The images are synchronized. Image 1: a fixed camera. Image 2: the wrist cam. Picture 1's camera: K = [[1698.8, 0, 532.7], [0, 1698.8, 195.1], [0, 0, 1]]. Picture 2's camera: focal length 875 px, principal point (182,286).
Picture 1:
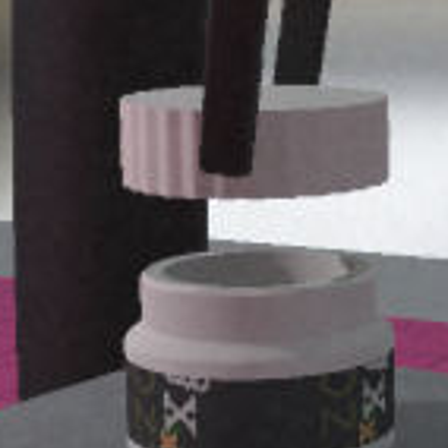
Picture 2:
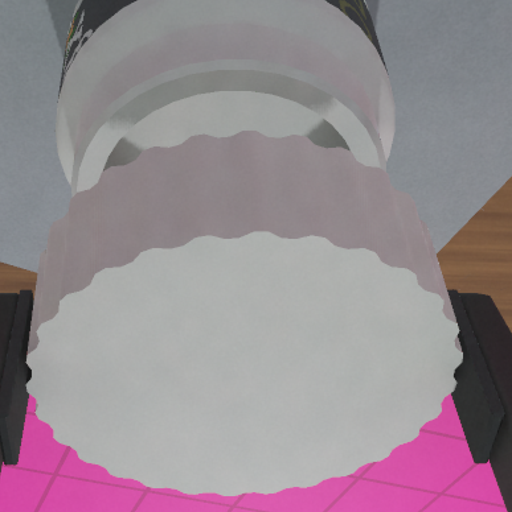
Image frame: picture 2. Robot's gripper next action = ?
It's lined up and straight, so slide it straight on.
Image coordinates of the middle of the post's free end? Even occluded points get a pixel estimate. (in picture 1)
(259,267)
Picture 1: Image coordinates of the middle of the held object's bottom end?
(257,179)
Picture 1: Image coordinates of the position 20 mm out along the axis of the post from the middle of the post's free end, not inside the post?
(257,181)
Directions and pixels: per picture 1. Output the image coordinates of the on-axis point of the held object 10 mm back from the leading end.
(256,135)
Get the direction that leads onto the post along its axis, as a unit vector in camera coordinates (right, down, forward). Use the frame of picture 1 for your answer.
[0.00, 0.99, 0.15]
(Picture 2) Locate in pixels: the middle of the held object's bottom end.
(234,288)
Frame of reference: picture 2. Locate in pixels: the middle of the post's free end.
(228,199)
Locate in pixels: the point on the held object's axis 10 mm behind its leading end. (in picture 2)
(238,338)
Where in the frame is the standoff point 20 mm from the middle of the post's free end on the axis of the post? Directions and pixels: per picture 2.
(234,285)
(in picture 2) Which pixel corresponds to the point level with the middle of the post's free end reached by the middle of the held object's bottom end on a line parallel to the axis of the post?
(228,199)
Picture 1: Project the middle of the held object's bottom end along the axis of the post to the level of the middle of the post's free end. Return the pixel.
(259,267)
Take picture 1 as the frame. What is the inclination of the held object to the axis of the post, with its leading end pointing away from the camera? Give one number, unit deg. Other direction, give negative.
1
